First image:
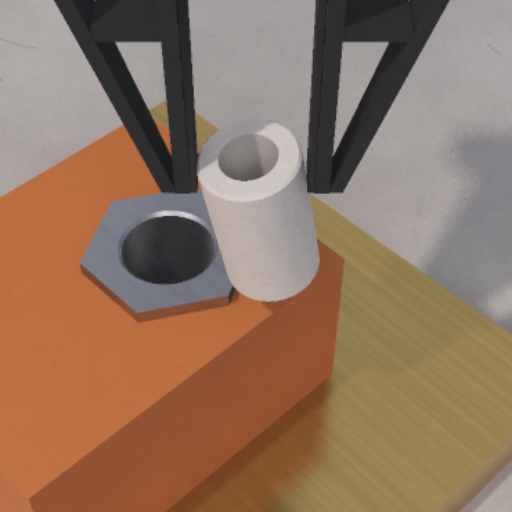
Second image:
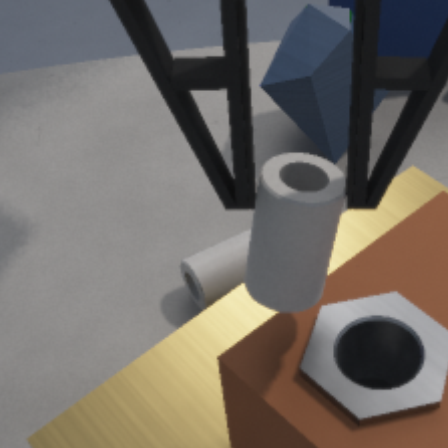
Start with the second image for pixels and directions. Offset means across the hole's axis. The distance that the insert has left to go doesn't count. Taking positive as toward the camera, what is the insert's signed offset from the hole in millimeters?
-7.9 mm

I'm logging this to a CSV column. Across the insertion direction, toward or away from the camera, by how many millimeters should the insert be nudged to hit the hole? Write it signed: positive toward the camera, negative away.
7.9

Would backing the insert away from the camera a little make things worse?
Yes

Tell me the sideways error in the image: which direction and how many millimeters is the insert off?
Left, 15.8 mm

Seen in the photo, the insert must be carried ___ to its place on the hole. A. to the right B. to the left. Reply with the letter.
A

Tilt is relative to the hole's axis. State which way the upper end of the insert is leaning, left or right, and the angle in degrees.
Right, 8.3 degrees

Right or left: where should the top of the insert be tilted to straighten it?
left

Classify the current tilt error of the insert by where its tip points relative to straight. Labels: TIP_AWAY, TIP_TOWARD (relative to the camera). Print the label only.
TIP_TOWARD

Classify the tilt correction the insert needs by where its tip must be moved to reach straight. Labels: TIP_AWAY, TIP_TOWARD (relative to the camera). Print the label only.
TIP_AWAY

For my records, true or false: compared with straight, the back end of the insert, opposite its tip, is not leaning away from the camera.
False
